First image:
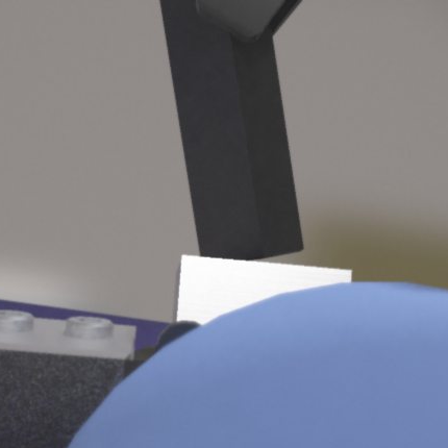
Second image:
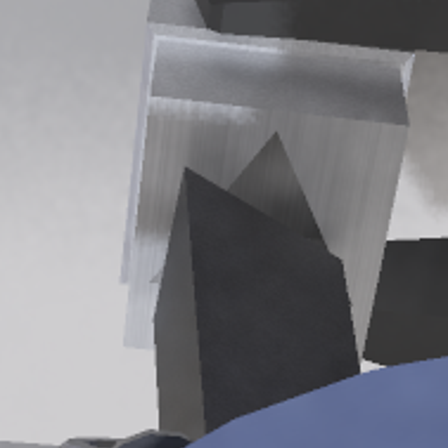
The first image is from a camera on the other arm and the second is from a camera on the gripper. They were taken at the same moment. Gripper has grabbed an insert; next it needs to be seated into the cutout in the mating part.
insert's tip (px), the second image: (226, 247)
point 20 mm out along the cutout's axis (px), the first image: (263, 172)
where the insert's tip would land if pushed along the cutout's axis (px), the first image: (255, 273)
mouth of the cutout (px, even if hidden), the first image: (256, 271)
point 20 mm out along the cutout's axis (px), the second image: (258, 334)
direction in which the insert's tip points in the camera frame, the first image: [0.16, 0.98, 0.07]
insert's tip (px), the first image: (256, 259)
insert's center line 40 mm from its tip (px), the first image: (226, 60)
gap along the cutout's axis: 3.0 mm
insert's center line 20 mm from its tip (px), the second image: (239, 383)

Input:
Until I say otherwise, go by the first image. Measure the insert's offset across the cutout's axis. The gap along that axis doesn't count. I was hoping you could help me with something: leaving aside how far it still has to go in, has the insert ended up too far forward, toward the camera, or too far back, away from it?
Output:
back

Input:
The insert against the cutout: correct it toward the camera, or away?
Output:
toward the camera

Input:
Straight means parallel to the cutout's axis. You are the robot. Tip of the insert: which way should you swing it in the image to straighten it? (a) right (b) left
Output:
b

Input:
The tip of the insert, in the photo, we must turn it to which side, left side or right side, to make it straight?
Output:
left
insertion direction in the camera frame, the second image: [0.07, -0.57, 0.82]
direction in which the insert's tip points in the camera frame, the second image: [-0.03, -0.76, 0.65]

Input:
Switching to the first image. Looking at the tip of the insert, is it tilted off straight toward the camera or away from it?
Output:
Away

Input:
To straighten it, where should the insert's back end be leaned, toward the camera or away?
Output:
It should be leaned away from the camera.

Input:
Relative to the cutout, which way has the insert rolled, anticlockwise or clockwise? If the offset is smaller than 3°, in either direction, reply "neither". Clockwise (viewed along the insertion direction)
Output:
anticlockwise
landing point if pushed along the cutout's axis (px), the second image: (226, 234)
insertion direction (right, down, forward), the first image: [-0.08, 0.99, -0.06]
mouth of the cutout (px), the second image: (259, 241)

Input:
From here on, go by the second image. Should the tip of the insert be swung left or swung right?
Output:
It should be swung right.

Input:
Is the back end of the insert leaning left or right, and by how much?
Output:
Right, 5°

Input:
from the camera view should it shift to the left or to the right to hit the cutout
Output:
to the right

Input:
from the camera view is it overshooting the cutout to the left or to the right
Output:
to the left

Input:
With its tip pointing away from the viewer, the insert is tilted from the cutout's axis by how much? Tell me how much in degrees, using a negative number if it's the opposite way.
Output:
-15
